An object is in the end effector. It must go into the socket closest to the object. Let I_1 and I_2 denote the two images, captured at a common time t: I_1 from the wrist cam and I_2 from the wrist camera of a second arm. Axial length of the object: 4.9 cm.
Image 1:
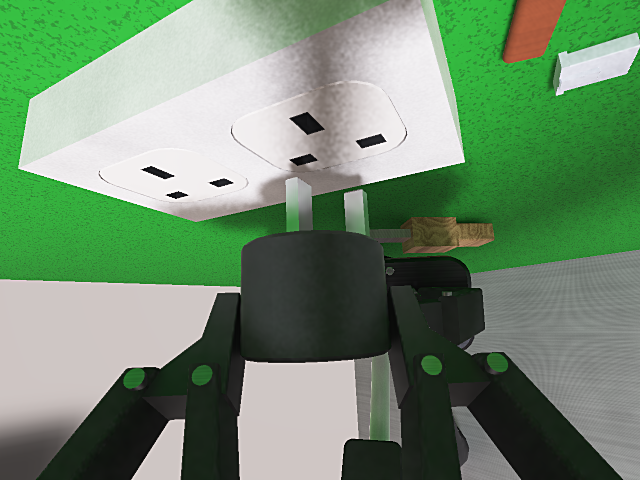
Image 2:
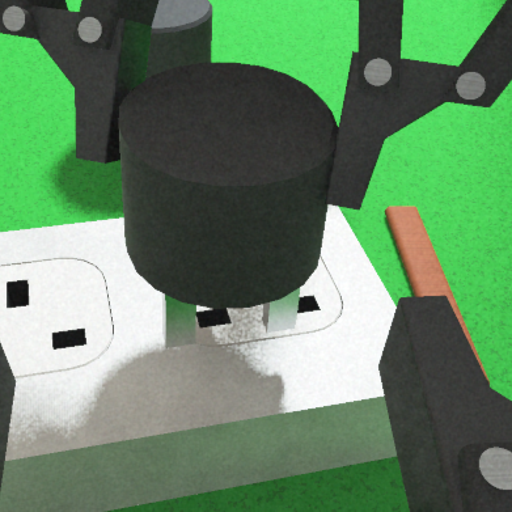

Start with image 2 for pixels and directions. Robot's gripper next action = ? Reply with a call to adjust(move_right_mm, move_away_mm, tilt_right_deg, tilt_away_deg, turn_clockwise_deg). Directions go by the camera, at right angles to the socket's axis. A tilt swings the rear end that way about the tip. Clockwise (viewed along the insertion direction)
adjust(6.5, 15.7, 0, 0, 0)
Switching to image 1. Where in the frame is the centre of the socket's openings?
(321, 137)
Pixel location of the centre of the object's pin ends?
(311, 189)
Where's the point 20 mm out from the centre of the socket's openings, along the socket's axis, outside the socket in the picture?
(324, 206)
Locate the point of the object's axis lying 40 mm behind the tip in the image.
(315, 320)
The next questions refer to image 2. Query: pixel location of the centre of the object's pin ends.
(219, 302)
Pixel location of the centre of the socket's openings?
(248, 283)
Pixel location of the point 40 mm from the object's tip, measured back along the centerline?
(225, 153)
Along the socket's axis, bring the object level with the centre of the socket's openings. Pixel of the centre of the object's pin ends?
(217, 328)
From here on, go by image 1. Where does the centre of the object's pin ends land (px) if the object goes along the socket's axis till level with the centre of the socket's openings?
(310, 164)
